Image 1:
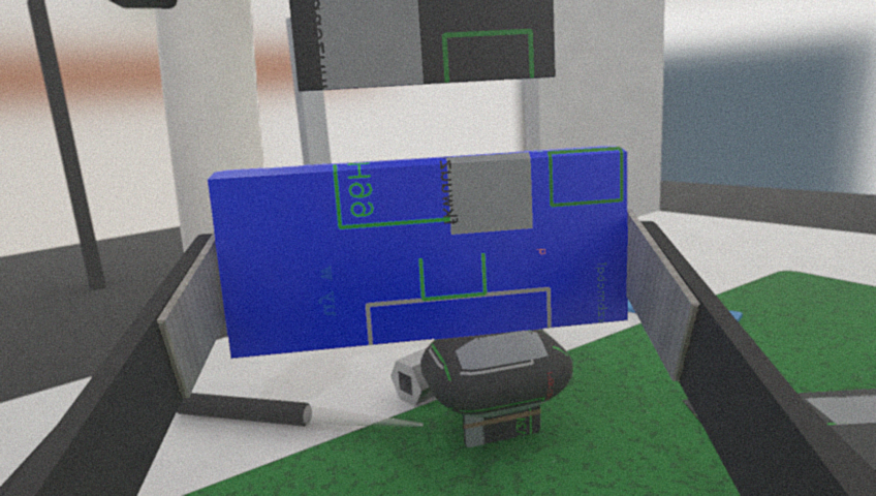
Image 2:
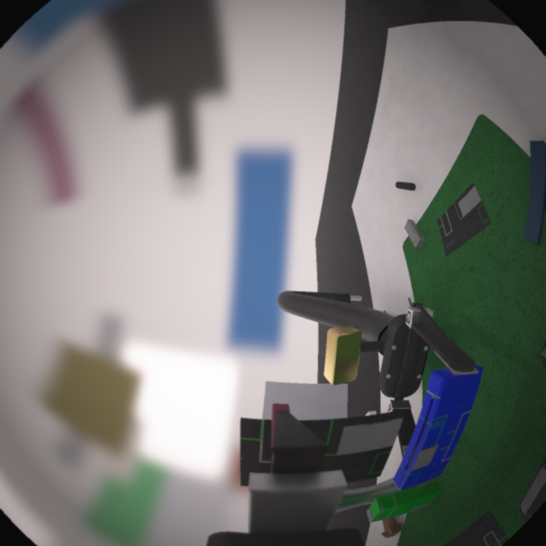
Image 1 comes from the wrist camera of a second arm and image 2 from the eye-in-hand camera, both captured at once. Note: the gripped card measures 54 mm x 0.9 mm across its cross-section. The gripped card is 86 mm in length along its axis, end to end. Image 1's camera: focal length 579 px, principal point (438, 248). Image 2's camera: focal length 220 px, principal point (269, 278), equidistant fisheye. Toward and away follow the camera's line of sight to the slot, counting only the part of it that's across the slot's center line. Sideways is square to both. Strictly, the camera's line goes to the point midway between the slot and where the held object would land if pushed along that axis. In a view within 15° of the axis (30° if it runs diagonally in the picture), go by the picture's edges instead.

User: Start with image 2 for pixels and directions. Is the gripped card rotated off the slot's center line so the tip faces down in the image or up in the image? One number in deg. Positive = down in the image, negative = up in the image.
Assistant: 0
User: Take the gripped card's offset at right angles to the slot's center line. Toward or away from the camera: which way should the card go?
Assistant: Toward the camera
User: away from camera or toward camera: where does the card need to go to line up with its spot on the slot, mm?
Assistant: toward camera, 6.1 mm
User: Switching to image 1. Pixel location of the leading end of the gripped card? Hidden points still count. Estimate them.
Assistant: (429, 84)
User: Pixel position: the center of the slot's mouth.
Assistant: (410, 158)
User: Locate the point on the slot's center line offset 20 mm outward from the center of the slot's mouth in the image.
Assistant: (404, 64)
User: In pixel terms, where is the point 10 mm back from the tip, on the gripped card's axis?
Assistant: (426, 34)
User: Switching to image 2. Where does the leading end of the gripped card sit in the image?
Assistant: (392, 446)
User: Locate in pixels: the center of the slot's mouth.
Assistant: (418, 438)
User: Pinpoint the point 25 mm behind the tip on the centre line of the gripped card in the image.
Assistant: (354, 454)
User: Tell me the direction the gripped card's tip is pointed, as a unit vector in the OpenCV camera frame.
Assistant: [1.00, 0.06, 0.00]
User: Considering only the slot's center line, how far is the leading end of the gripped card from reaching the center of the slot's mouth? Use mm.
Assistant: 15.2 mm
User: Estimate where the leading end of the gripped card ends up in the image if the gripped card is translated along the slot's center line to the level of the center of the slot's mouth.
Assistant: (413, 441)
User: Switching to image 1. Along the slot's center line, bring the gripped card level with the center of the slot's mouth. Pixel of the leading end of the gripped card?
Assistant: (434, 157)
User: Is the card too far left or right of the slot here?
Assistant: right
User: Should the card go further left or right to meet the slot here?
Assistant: left
